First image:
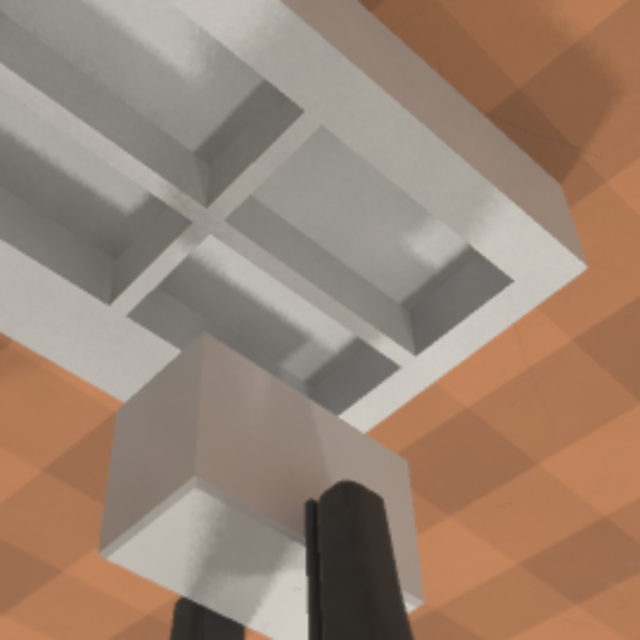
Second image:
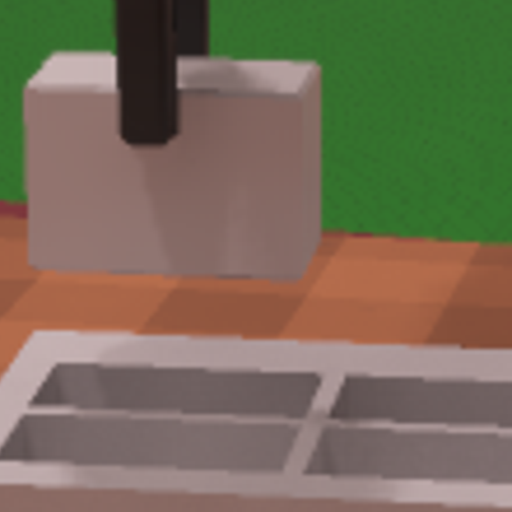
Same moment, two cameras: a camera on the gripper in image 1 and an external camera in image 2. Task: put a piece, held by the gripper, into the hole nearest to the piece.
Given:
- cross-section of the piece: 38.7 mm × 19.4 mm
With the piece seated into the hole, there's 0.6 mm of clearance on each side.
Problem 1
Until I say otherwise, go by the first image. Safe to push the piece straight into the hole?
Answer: Yes. It's lined up and straight, so slide it straight in.
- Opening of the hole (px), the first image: (267, 342)
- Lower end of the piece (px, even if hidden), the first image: (266, 432)
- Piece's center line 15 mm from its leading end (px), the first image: (266, 512)
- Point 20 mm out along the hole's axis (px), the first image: (267, 434)
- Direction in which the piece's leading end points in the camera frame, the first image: [-0.03, -0.71, 0.70]
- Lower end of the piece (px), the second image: (177, 258)
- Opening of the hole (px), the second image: (178, 389)
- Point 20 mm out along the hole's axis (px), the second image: (175, 256)
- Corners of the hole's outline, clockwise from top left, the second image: (56, 362), (325, 373), (305, 418), (27, 406)
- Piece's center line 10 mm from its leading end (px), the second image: (176, 190)
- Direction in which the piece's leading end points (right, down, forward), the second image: [-0.02, 0.92, 0.39]
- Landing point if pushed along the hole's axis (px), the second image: (179, 389)
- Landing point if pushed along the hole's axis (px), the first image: (266, 341)
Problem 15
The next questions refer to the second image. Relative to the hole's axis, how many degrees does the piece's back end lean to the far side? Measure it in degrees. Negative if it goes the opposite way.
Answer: 0
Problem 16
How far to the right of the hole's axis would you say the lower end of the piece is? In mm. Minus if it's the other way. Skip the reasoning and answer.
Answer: +0.2
